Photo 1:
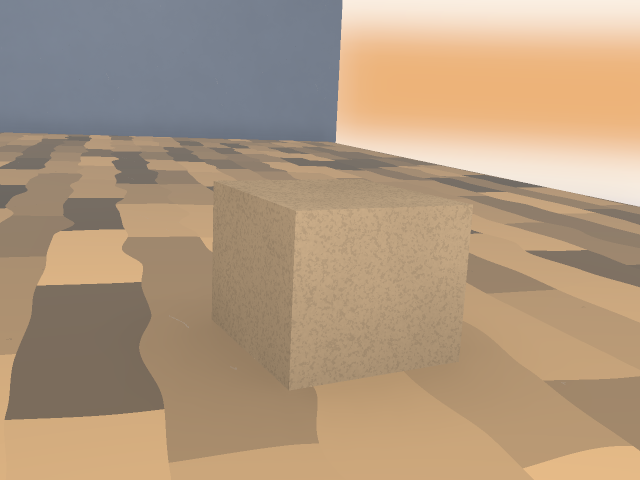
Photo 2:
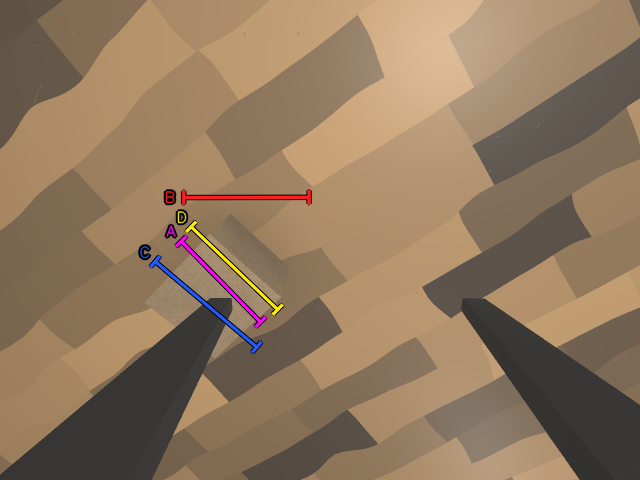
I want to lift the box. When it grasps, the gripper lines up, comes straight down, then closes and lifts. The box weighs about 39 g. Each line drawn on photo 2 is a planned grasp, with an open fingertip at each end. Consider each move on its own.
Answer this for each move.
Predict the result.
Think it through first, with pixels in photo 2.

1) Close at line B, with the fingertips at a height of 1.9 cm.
Open fingertips: (183, 197) and (309, 197)
Way in: clear.
Between the pads: nothing. They close 1.3 cm to the side of it.
Answer: The fingers miss it, and close on air.

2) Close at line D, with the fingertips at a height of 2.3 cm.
Open fingertips: (191, 226) and (277, 309)
Way in: clear.
The fingers overlap it by 2.4 cm from their tips.
Width at the pads: 5.4 cm
Once gripped, the pads press on it head-on.
Weight: about 39 g
Center of mass: (223, 283), 1.3 cm horizontally from the middle of where it's gripped
The pads can hold that.
Answer: It's held firmly, and lifts cleanly.

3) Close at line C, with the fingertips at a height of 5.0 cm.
Open fingertips: (155, 261) and (256, 347)
Way in: clear.
Between the pads: nothing. They close 0.4 cm short of it.
Answer: The fingers miss it, and close on air.
